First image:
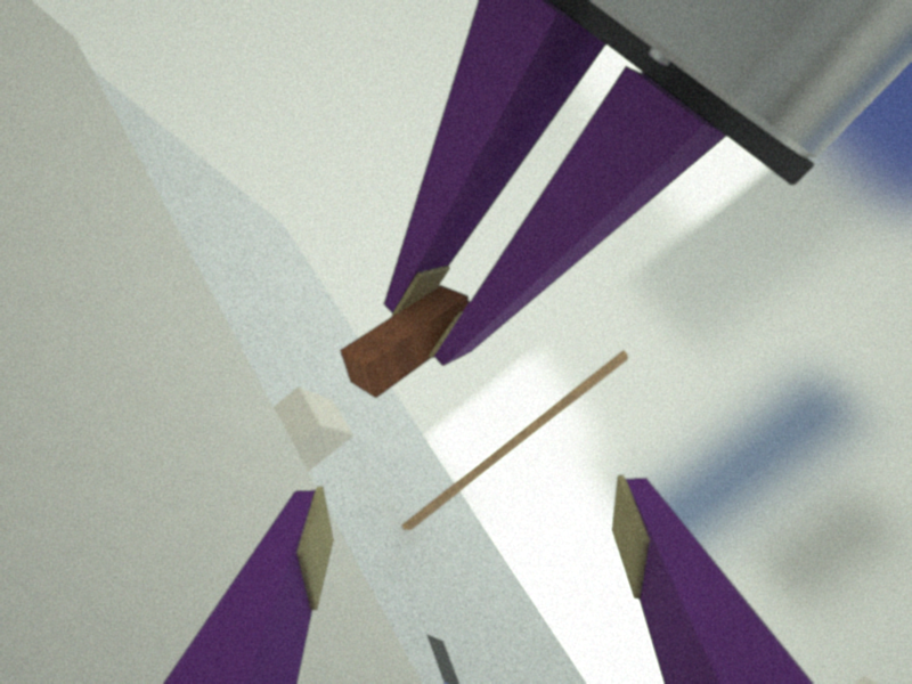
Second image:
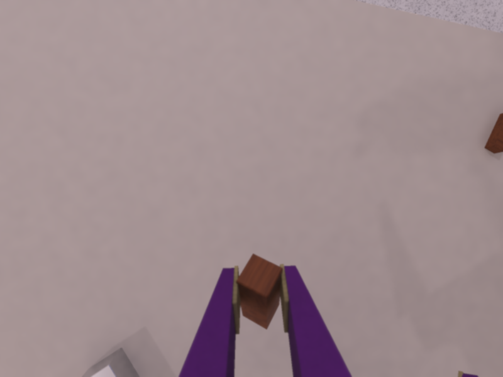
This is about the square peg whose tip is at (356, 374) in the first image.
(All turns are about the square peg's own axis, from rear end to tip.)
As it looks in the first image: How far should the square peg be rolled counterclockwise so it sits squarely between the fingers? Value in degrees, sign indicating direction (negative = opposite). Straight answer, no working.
-30.7

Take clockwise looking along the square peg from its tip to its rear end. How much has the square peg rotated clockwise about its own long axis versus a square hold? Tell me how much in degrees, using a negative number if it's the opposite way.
-30.7

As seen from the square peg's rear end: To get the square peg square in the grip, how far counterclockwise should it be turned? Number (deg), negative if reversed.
30.7
